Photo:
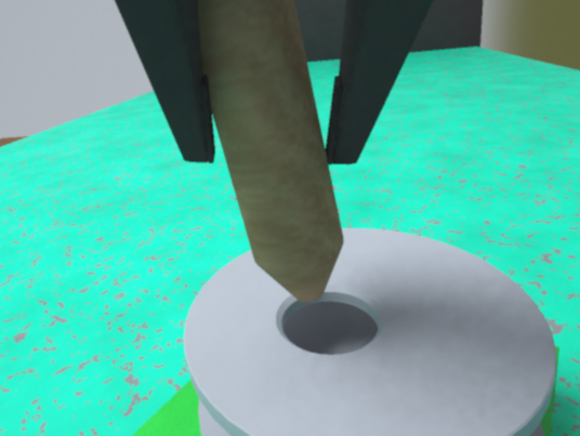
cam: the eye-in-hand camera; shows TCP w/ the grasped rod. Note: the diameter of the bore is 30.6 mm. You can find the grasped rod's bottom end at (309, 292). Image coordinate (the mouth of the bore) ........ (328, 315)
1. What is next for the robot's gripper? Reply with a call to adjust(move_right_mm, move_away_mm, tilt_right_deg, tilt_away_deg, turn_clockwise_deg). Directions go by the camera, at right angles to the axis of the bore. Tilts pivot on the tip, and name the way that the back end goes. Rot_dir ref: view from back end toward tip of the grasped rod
adjust(5.3, 10.7, 8, 0, 0)
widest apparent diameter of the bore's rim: 98 px
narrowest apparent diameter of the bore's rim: 62 px
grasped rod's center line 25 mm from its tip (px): (289, 213)
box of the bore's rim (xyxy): [281, 287, 378, 350]
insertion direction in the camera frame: [0.11, 0.94, 0.33]
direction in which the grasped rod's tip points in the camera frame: [0.24, 0.92, 0.31]

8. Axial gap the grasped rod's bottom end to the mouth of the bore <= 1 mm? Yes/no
no
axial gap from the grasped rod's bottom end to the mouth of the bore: 16.4 mm
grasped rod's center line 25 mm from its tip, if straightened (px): (302, 212)
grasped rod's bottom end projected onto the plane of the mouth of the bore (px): (313, 339)
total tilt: 8°
